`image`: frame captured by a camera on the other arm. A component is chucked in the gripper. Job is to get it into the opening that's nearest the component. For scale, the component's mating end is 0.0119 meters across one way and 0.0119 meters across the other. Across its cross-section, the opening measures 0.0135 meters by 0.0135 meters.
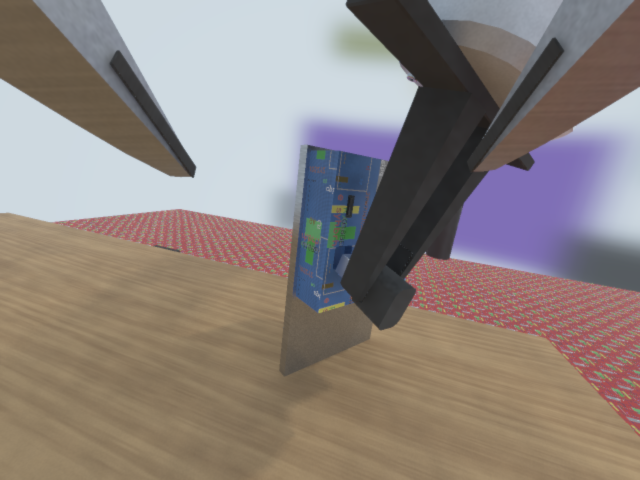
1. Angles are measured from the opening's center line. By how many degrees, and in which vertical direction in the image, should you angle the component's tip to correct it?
15° down
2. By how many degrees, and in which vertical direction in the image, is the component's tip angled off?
15° up
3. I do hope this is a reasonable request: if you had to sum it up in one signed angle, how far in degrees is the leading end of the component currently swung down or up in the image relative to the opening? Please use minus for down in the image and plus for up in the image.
+15°
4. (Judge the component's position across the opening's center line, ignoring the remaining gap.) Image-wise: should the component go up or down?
Up
